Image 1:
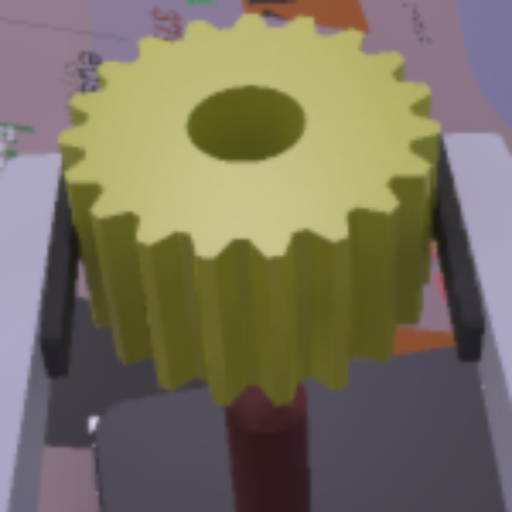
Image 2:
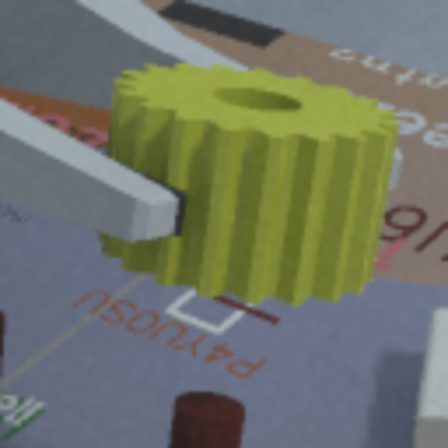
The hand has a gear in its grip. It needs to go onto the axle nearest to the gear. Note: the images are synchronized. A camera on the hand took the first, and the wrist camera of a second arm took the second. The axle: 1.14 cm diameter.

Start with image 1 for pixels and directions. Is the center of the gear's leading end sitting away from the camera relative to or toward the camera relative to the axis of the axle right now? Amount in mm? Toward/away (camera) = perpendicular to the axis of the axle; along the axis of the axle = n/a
away, 0.9 mm
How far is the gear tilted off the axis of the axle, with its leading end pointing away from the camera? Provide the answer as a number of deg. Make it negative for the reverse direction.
0
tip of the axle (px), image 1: [265, 399]
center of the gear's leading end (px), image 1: [256, 270]
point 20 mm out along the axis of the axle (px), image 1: [258, 300]
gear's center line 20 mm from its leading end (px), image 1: [247, 148]
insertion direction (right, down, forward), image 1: [0.10, 0.73, 0.68]
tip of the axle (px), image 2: [210, 405]
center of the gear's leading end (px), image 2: [235, 256]
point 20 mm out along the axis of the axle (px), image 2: [227, 284]
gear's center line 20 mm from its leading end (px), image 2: [254, 124]
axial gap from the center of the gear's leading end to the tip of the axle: 24.6 mm
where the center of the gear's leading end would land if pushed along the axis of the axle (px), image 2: [214, 407]
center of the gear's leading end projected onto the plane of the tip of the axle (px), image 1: [265, 394]
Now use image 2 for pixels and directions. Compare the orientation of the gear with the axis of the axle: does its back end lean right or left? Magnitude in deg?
0°
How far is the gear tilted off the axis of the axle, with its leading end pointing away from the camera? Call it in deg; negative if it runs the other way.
0
